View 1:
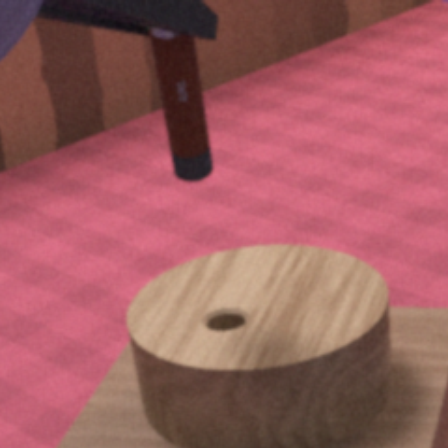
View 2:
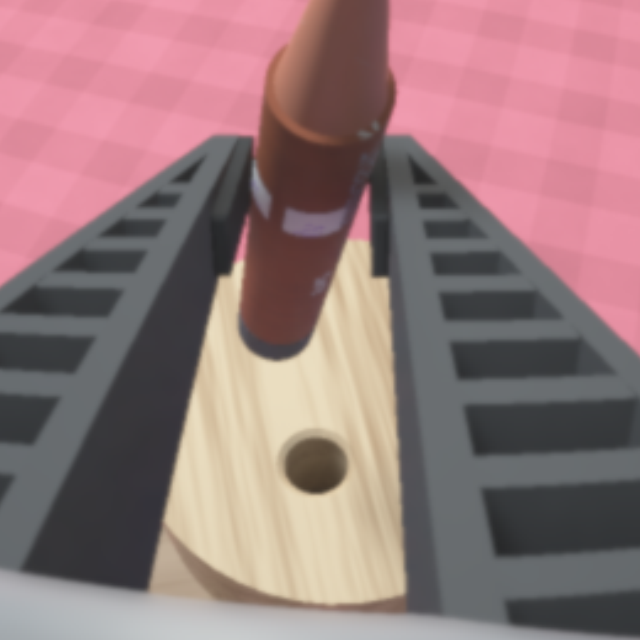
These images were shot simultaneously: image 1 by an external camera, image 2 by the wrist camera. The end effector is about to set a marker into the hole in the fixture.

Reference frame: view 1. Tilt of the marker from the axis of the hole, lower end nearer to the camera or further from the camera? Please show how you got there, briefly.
If it were straight, the marker would be seen about 69° from end-on
It's seen about 52° from end-on
Its tail end leans 69 - 52 = 17° nearer to the camera, so its lower end points further from the camera
So: Further
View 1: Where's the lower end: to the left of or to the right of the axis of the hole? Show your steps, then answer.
Lower end at [193, 171], hole at [225, 319]
Gap along the axis ≈ 65.2 mm
Pushed straight in, it lands at [214, 316]
Its miss has a component of 10.6 px to the left
Scale that way ≈ 2.34 px/mm
Offset = 10.6 / 2.34 = 4.5 mm
So: Left
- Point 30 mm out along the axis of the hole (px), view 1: [216, 254]
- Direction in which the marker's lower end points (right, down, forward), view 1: [0.07, 0.62, 0.78]
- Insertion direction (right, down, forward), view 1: [0.09, 0.82, 0.57]
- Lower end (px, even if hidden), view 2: [275, 326]
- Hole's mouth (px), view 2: [315, 462]
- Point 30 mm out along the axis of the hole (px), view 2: [311, 410]
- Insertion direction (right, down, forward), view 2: [0.00, 0.70, 0.72]
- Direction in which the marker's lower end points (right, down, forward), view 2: [-0.15, 0.49, 0.86]
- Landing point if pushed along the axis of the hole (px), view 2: [293, 459]
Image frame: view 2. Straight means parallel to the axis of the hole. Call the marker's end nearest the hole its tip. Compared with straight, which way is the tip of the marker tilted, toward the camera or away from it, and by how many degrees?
Away from the camera, 16°
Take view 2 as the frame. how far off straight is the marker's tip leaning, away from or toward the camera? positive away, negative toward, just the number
+16°
